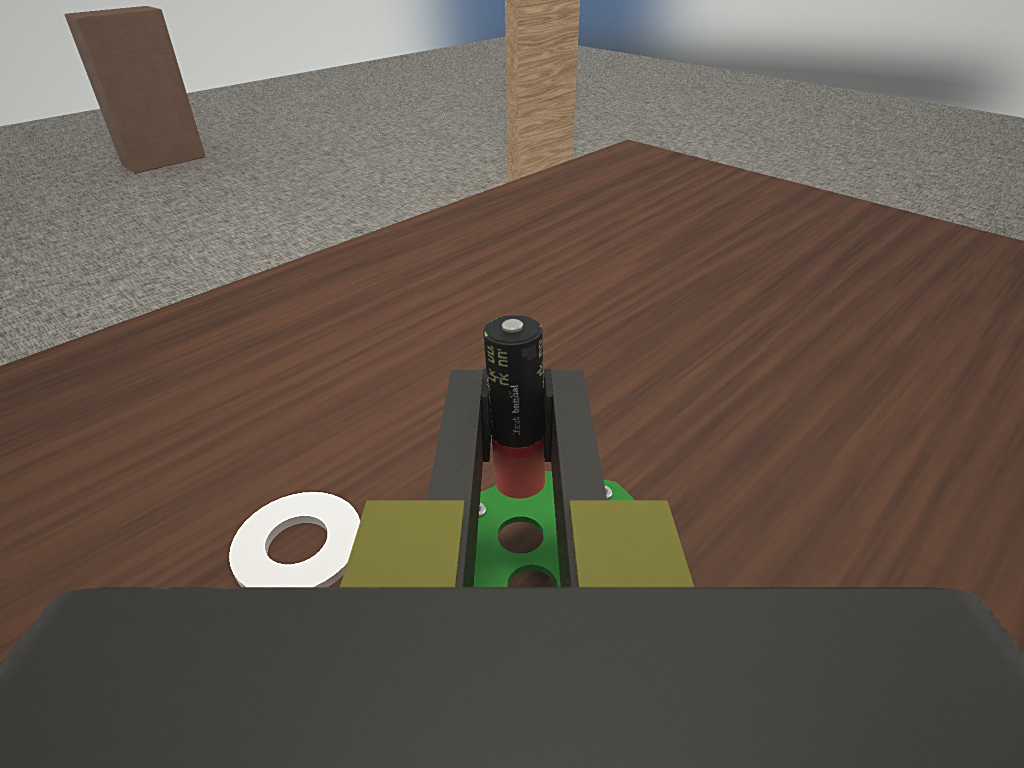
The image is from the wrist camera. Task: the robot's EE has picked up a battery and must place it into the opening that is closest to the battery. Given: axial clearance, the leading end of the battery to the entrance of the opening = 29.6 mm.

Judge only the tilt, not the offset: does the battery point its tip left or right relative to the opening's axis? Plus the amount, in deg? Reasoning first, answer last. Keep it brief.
Tip at (520, 481)
50 mm back along its center line: (512, 328)
If it were straight, that would be at (519, 333)
The difference has a component of 7.2 px left
At about 4.19 px/mm, that's 7.2 / 4.19 = 1.7 mm
Its top leans asin(1.7 / 50) = 2° that way, so its tip points right
So: right, 2°
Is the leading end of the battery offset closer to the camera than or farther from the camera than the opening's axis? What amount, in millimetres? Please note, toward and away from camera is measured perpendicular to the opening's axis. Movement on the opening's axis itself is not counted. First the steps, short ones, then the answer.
Tip at (520, 481), opening at (520, 534)
Gap along the axis ≈ 29.6 mm
Pushed straight in, it lands at (520, 548)
Its miss has a component of 13.8 px closer to the camera
Scale that way ≈ 2.55 px/mm
Offset = 13.8 / 2.55 = 5.4 mm
So: closer, 5.4 mm
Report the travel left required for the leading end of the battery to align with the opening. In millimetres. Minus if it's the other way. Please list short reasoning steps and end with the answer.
Tip at (520, 481), opening at (520, 534)
Gap along the axis ≈ 29.6 mm
Pushed straight in, it lands at (520, 548)
Its miss has a component of 0.1 px left
Scale that way ≈ 3.16 px/mm
Offset = 0.1 / 3.16 = 0.0 mm
So: 0.0
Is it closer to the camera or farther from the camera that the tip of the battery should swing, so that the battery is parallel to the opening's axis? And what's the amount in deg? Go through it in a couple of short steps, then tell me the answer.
If it were straight, the battery would be seen about 44° from end-on
It's seen about 47° from end-on
Its top leans 47 - 44 = 3° farther from the camera, so its tip points closer to the camera
So: farther, 3°
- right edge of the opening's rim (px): (543, 534)
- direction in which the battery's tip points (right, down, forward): [0.04, 0.83, 0.56]
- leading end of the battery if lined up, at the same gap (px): (520, 468)
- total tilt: 4°
